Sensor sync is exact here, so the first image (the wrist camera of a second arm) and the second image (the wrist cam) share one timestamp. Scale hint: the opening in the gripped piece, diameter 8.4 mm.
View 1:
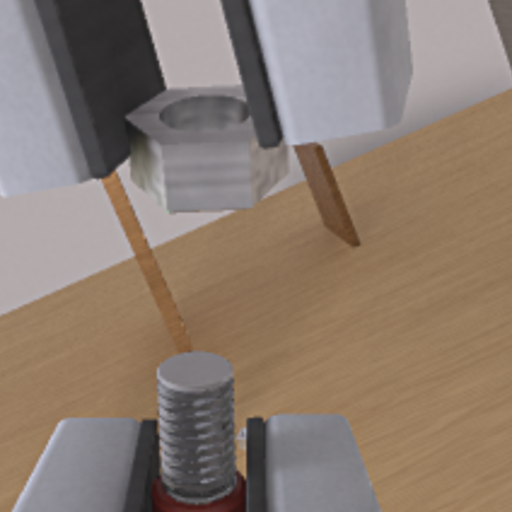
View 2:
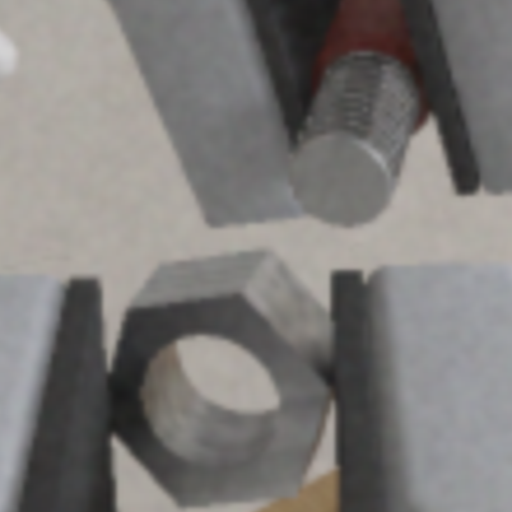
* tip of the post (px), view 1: [194, 368]
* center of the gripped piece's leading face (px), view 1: [210, 179]
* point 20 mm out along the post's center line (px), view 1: [187, 178]
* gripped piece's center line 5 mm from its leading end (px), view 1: [207, 130]
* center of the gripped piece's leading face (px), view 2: [241, 350]
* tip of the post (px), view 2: [339, 183]
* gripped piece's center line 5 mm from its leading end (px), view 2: [219, 388]
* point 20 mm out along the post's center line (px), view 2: [277, 355]
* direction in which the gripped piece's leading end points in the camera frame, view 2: [0.26, -0.18, 0.95]
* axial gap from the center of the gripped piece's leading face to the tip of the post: 20.1 mm
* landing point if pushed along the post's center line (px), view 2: [308, 178]
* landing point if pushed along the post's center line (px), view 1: [216, 371]

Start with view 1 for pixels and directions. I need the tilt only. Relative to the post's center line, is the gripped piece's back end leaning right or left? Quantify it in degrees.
left, 2 degrees

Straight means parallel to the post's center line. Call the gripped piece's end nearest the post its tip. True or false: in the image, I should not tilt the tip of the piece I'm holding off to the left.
False

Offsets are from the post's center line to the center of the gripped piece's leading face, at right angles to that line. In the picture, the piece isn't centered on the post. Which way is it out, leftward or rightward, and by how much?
Rightward, 2.1 mm

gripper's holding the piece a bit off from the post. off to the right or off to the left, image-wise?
to the right

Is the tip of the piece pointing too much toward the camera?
No

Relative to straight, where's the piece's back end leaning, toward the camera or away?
It's leaning toward the camera.

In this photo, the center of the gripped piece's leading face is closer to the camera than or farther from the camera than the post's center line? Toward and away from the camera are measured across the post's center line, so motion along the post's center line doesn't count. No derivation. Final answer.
closer
